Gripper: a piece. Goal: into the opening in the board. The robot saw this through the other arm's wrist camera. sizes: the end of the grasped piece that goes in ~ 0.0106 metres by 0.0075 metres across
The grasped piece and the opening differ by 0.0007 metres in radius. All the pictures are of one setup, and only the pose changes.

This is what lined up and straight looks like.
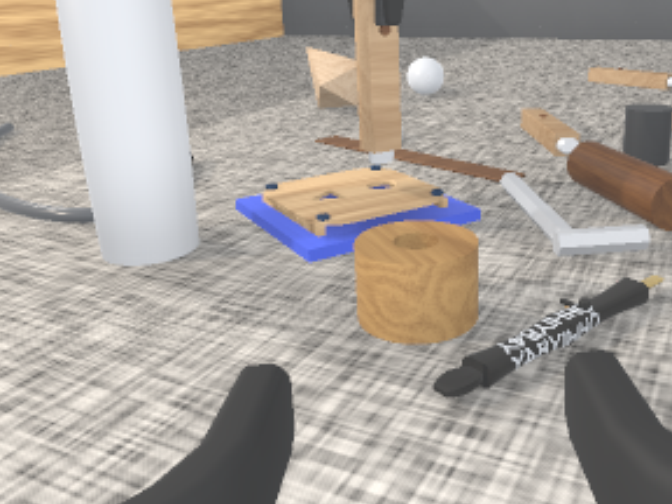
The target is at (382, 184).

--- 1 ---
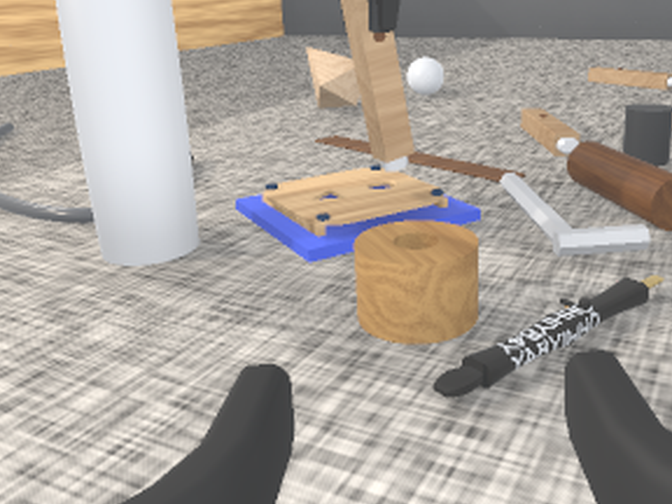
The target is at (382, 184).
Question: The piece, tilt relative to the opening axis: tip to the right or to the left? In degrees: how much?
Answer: 9 degrees right
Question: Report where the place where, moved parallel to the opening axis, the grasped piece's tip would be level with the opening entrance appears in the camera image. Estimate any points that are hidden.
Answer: (396, 190)

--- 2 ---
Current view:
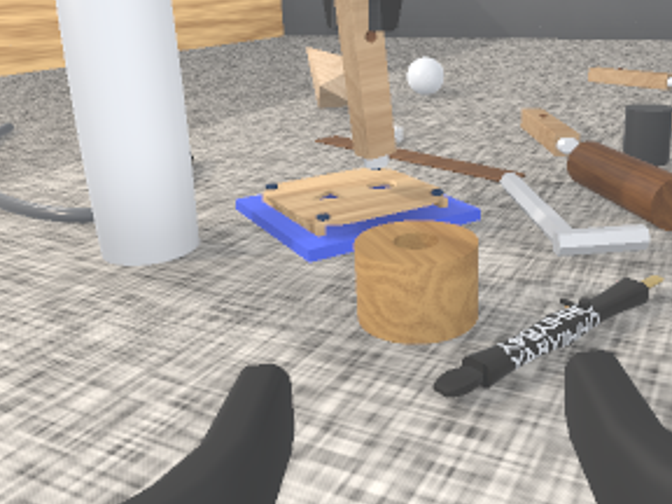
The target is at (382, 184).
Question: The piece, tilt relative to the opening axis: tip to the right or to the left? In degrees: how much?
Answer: 4 degrees right
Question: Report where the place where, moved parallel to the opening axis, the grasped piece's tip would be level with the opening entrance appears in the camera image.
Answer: (377, 185)

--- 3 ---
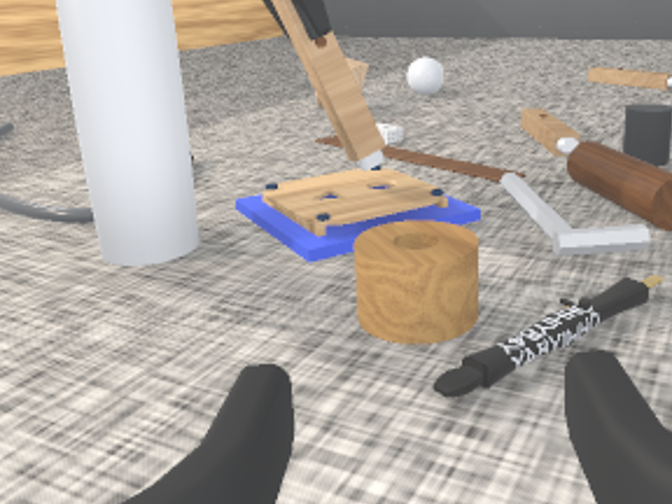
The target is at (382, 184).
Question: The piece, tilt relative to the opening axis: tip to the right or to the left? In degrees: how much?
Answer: 23 degrees right
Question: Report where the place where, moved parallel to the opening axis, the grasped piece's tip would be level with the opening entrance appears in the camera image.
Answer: (374, 186)

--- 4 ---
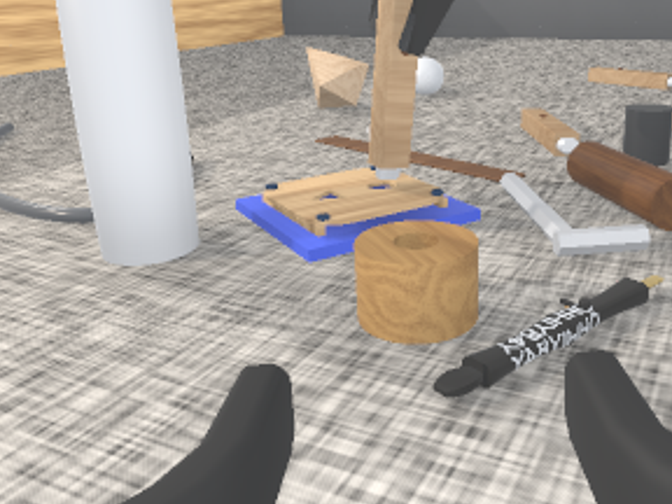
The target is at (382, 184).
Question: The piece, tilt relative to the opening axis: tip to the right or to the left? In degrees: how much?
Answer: 6 degrees left
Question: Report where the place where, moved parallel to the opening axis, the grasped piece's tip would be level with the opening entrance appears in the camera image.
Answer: (387, 184)

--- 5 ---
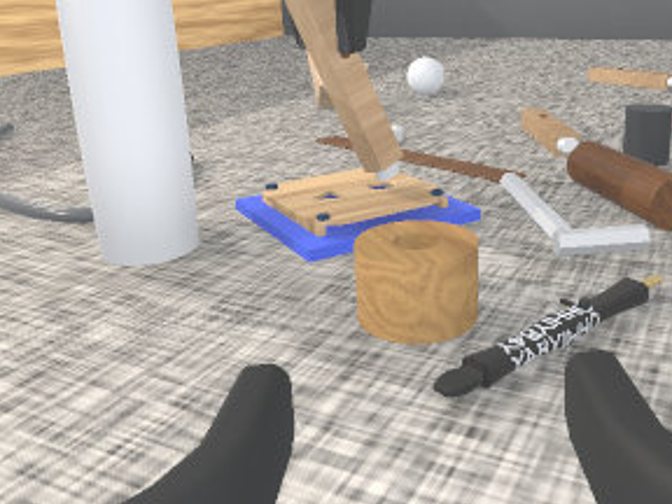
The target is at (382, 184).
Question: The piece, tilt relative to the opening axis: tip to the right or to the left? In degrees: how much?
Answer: 21 degrees right
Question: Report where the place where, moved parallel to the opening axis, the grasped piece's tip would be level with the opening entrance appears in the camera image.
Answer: (390, 187)

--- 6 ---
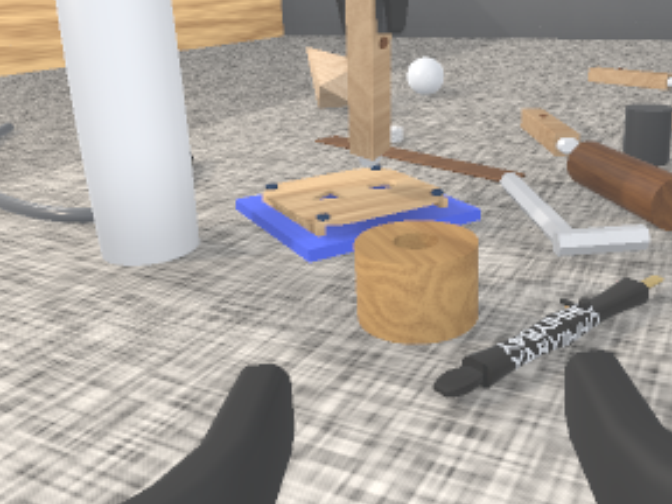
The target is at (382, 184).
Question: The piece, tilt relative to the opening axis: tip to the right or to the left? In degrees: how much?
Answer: 2 degrees left
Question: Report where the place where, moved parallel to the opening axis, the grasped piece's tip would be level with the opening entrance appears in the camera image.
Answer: (371, 183)

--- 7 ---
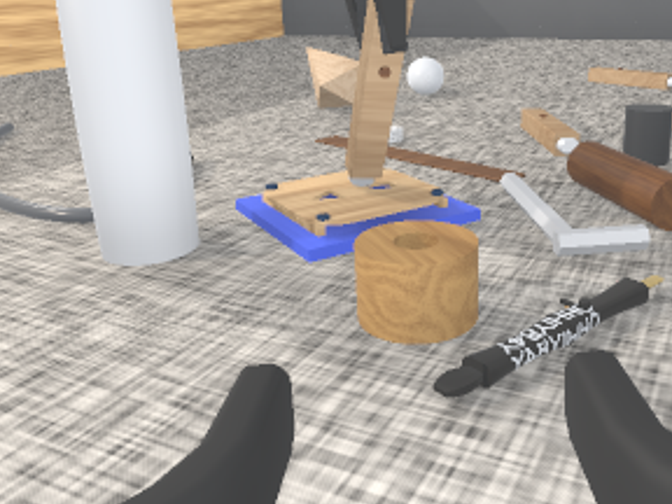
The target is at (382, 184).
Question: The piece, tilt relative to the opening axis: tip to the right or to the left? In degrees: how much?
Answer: 10 degrees left
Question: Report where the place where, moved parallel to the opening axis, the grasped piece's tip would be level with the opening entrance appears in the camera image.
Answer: (361, 184)
